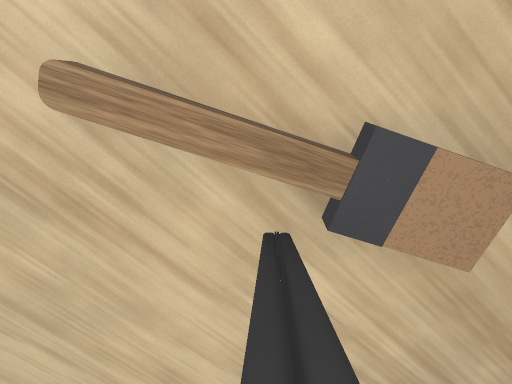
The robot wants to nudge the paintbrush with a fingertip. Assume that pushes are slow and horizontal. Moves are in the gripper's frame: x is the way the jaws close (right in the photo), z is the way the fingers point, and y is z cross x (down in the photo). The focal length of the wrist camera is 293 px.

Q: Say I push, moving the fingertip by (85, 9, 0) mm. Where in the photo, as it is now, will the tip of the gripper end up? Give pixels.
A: (455, 262)

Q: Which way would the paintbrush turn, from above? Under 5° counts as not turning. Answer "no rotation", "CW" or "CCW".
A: no rotation

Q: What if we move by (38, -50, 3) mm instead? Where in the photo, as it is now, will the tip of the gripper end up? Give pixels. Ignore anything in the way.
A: (375, 133)
